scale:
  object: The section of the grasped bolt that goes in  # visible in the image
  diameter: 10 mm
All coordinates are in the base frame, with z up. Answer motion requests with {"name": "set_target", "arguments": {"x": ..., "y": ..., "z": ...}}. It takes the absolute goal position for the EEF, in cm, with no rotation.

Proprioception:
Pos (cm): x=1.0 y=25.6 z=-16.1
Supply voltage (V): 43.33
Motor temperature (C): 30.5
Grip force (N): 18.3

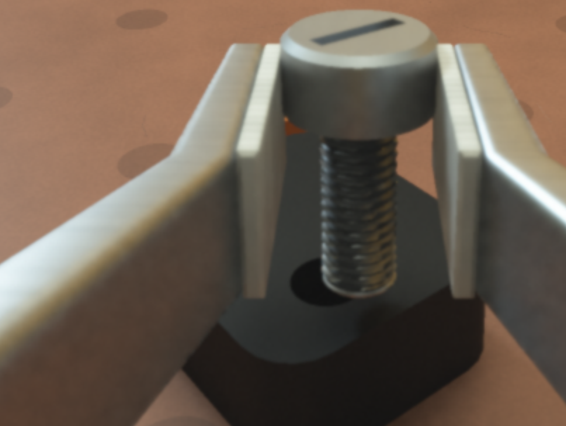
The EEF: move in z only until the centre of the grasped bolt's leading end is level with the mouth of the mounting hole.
{"name": "set_target", "arguments": {"x": 1.0, "y": 25.6, "z": -16.5}}
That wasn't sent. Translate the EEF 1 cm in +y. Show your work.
Now at x=1.0 y=25.6 z=-16.1
Move by x=0.0 y=1.0 z=0.0
x: 1.0 + 0.0 = 1.0
y: 25.6 + 1.0 = 26.6
z: -16.1 + 0.0 = -16.1
Answer: {"name": "set_target", "arguments": {"x": 1.0, "y": 26.6, "z": -16.1}}
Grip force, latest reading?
18.3 N
